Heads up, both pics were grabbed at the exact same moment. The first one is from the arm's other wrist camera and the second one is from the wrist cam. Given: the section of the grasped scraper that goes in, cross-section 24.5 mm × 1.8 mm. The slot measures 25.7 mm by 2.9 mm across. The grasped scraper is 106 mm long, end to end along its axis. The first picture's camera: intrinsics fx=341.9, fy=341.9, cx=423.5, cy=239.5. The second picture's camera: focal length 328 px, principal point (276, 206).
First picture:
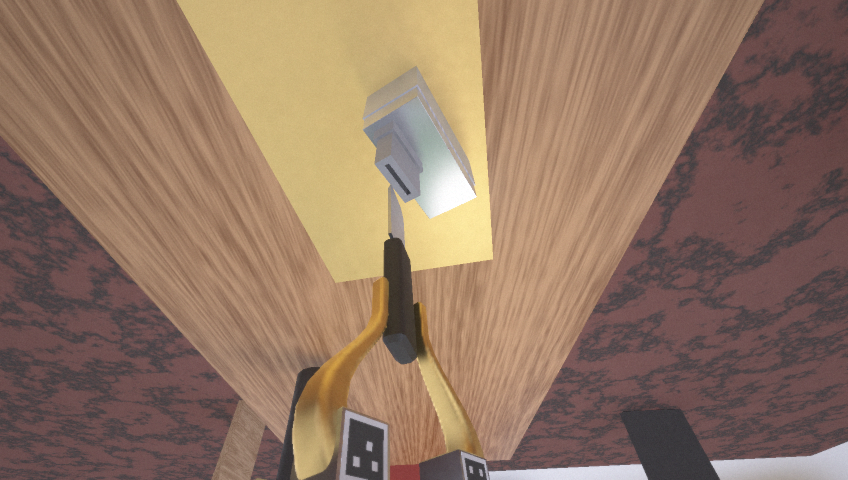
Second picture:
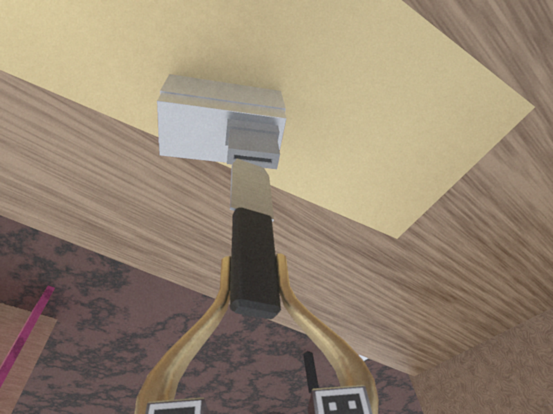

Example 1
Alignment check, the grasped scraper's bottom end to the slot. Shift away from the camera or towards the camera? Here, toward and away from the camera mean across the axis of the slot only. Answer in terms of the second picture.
Away
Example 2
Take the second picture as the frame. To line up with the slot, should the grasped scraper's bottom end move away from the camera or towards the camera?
Away
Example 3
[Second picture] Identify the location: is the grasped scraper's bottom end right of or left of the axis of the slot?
Left
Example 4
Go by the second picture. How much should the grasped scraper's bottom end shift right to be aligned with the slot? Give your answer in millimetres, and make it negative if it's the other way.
2.0
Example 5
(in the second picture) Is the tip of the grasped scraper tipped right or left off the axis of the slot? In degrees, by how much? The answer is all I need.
Right, 0.2°
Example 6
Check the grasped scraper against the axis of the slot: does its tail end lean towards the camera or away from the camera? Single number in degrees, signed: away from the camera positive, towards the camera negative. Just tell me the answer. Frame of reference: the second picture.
3.0
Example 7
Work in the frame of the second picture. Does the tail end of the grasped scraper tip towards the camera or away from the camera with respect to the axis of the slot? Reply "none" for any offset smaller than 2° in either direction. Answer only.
Away
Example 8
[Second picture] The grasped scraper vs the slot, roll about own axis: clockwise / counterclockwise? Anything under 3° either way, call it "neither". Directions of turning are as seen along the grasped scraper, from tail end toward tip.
Clockwise
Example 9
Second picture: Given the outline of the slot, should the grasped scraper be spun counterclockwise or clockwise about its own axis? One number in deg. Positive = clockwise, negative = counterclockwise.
-15.1
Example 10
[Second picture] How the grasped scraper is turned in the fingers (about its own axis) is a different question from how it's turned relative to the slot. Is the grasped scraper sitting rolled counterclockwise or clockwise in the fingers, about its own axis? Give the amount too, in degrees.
Clockwise, 24.2°
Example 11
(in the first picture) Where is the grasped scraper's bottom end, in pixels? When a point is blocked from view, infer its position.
(395, 197)
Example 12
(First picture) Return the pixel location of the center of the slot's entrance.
(398, 180)
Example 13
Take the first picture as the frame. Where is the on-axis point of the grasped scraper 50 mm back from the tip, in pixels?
(397, 253)
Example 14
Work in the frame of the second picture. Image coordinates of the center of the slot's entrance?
(253, 159)
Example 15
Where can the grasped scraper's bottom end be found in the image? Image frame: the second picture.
(250, 163)
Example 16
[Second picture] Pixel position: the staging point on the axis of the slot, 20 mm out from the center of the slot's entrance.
(254, 175)
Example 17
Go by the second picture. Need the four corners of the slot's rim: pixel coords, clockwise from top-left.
(234, 155), (272, 159), (271, 163), (234, 158)
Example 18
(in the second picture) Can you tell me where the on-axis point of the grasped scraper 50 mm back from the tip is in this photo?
(252, 217)
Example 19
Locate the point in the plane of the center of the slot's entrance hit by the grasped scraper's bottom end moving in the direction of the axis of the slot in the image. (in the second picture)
(250, 154)
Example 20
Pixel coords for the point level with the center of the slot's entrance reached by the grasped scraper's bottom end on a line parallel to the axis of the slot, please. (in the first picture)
(396, 185)
